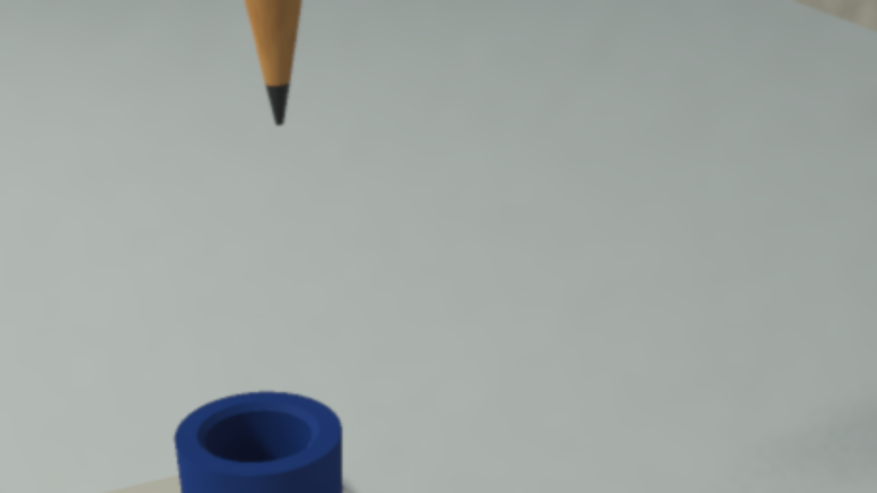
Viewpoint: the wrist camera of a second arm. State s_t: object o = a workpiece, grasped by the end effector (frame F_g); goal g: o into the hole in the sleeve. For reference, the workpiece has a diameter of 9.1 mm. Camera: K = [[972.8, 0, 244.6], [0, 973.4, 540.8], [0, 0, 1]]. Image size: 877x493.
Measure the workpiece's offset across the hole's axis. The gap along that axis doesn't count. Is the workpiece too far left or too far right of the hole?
right

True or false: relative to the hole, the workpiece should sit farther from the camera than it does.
True

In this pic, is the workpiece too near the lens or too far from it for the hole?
Too near
